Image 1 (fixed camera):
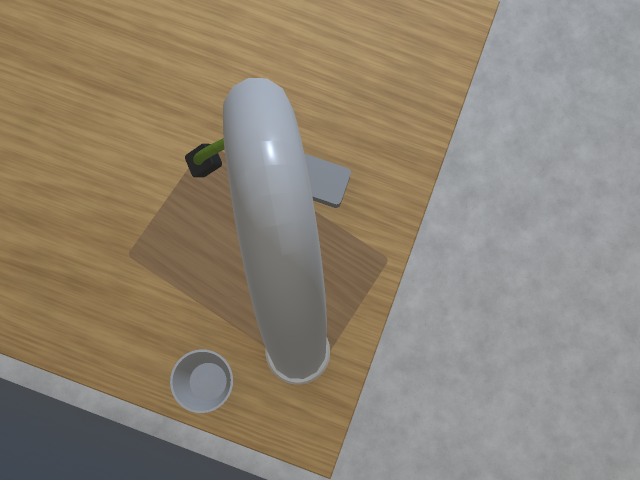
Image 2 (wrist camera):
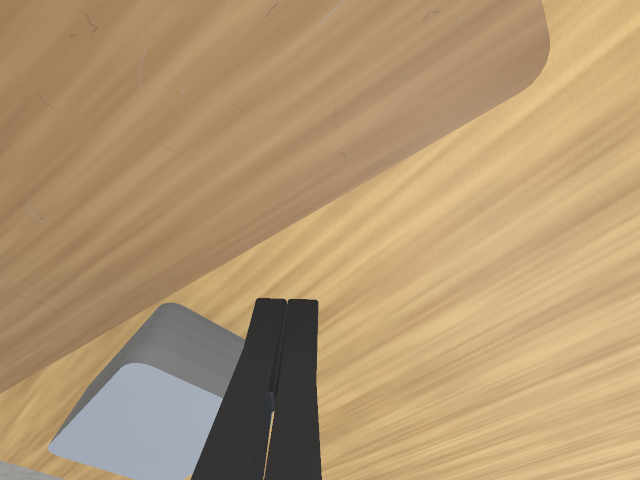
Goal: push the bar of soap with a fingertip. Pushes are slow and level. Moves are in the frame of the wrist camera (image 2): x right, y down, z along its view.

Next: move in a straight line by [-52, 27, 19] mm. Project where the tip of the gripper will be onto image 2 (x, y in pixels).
[155, 367]

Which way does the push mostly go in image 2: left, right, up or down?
left

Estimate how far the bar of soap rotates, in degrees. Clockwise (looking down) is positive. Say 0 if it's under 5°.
-21

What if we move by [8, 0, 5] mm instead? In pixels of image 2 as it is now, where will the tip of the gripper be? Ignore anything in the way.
[313, 305]

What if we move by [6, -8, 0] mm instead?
[305, 281]
